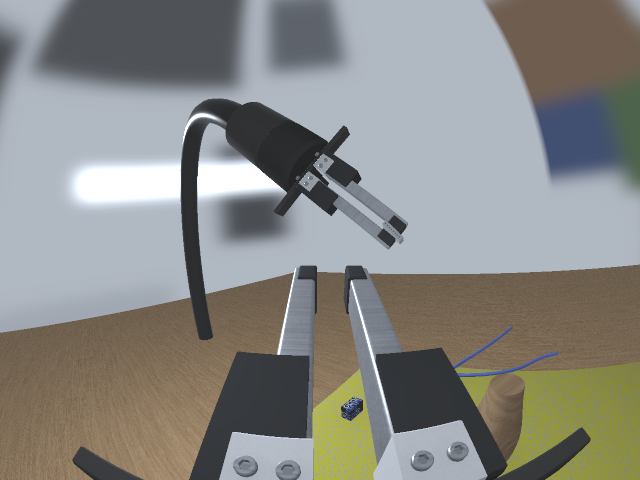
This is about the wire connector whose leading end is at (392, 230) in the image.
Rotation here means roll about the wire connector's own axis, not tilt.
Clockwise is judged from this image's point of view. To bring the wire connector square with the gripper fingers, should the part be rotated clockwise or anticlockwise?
Anticlockwise

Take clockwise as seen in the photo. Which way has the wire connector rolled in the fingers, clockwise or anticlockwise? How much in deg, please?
Clockwise, 6°
